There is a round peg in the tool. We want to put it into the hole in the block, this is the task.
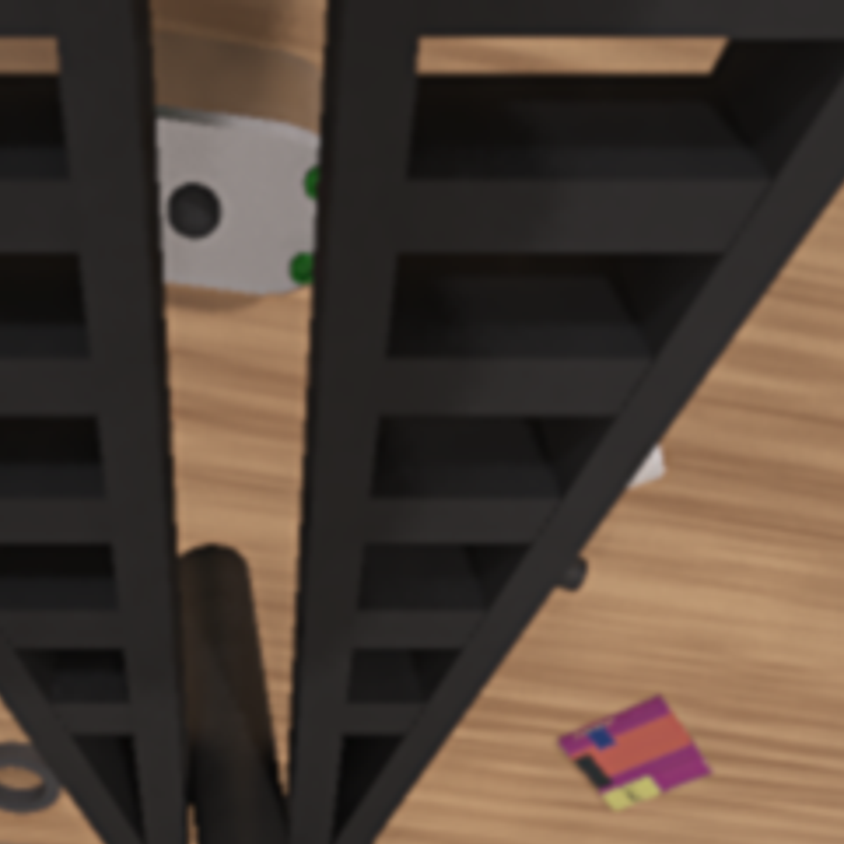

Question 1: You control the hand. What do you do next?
Tilt the round peg's back end 6° left, pivoting on its tip. Move the round peg 2.8 mm left and 7.8 mm away from the camera. Then guide it straight in.
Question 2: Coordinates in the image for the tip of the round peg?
(209, 574)
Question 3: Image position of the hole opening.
(194, 211)
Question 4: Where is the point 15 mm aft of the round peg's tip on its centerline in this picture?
(226, 711)
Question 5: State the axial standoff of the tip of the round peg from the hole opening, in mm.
75.4
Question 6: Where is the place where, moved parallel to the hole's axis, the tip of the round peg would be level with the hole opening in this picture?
(218, 147)
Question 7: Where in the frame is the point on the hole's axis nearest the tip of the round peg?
(175, 640)
